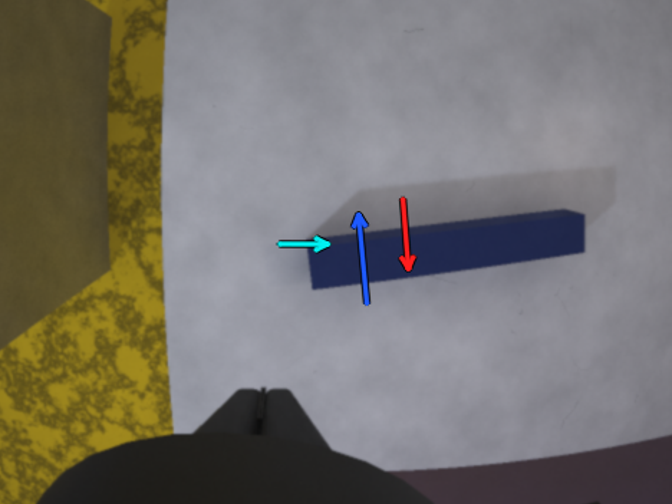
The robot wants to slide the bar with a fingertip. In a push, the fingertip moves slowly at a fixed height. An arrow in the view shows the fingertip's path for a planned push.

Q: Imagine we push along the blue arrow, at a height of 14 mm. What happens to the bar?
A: It slides, and turns clockwise by about 25° (seen from above).
